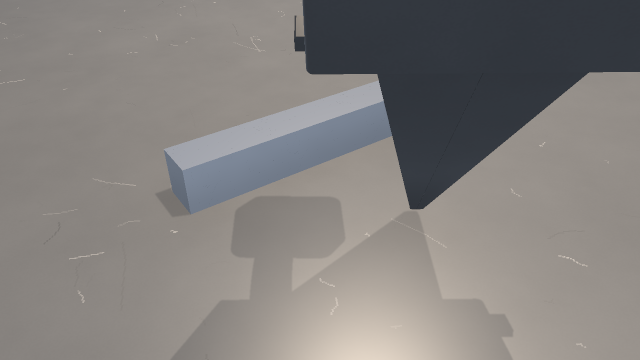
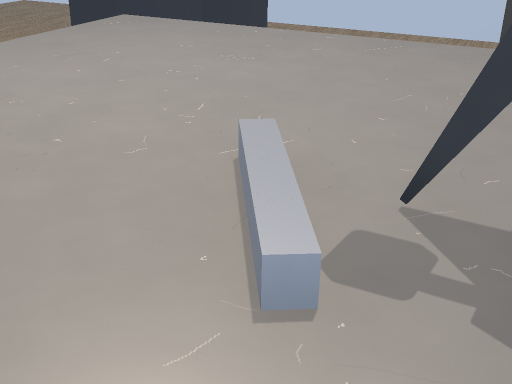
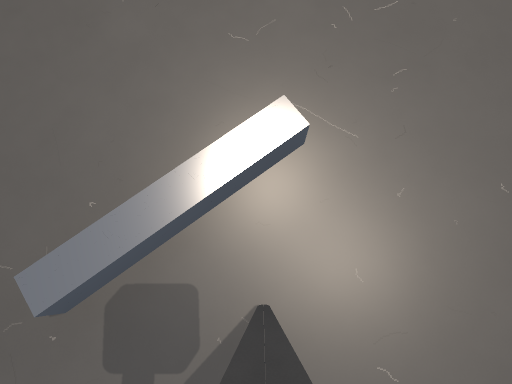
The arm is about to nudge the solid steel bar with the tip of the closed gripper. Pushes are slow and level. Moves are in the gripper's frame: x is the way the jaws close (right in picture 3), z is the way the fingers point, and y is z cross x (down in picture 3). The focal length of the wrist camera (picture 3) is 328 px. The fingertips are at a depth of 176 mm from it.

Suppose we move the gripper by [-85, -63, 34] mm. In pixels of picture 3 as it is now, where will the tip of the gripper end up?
[117, 184]

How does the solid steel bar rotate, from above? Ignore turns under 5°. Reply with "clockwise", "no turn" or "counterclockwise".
clockwise
